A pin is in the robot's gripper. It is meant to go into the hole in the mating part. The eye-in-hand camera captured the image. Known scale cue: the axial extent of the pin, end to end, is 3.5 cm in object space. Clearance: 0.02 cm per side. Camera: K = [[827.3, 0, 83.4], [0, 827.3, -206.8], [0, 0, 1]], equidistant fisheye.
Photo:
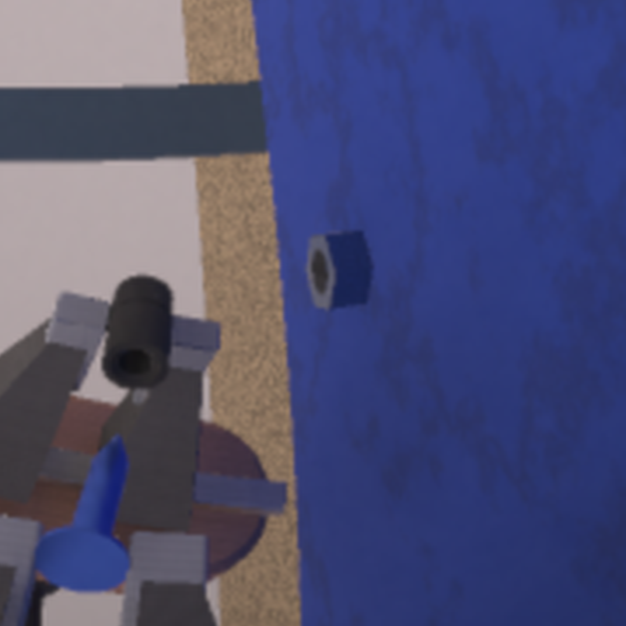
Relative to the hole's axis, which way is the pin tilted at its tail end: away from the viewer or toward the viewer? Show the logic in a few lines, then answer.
If it were straight, the pin would be seen about 45° from end-on
It's seen about 35° from end-on
Its tail end leans 45 - 35 = 10° toward the viewer, so its leading end points away from the viewer
So: Toward
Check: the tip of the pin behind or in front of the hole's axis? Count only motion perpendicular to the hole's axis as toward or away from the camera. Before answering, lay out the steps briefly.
Leading end at x=118, y=436, hole at x=135, y=366
Gap along the axis ≈ 11.2 mm
Pushed straight in, it lands at x=124, y=396
Its miss has a component of 30.5 px away from the viewer
Scale that way ≈ 3.96 px/mm
Offset = 30.5 / 3.96 = 7.7 mm
So: Behind
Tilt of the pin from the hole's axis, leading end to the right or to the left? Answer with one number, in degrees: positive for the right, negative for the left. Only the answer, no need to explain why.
4
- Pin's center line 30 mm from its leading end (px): x=87, y=543
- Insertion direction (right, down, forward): [0.13, 0.00, 0.99]
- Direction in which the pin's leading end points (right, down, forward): [0.18, 0.17, 0.97]
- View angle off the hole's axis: 40°
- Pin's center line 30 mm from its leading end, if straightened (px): x=97, y=566
